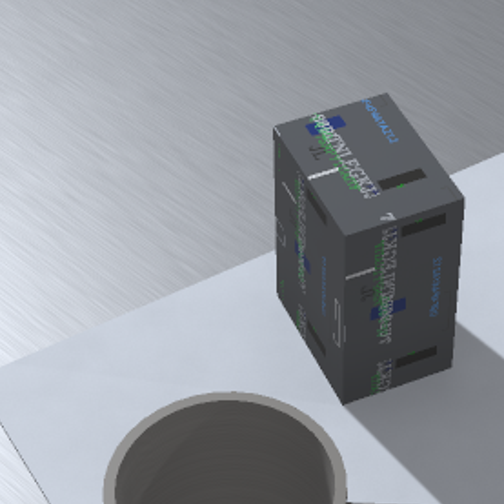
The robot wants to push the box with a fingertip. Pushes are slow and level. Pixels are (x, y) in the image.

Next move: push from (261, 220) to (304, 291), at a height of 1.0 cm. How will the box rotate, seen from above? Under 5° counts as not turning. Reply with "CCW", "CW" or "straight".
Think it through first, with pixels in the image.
In the image, it goes mostly down.
The center of mass is at (364, 250). Projected to the push's height, it's at (363, 314).
The push's line passes left of the center of mass.
Pushing down, left of the center of mass, turns it counterclockwise.
Answer: CCW
